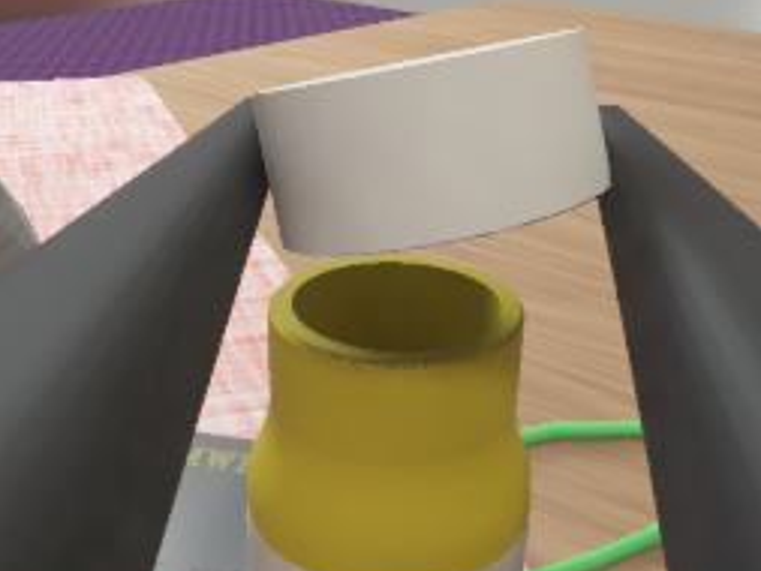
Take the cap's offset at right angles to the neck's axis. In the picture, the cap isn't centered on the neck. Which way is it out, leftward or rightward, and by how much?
Rightward, 5.0 mm
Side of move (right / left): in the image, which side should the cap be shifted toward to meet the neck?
Left
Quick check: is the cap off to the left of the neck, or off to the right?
It's off to the right.
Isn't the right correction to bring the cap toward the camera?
No
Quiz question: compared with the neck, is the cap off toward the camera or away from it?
Toward it
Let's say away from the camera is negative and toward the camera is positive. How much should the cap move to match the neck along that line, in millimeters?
-7.9 mm
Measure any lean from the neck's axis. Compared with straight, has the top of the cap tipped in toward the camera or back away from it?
It has tipped 11 degrees back away from the camera.
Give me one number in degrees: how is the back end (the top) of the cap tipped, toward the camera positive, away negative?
-11°
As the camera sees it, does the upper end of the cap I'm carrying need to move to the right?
Yes
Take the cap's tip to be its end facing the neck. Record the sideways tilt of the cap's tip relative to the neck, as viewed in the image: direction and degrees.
Right, 13°
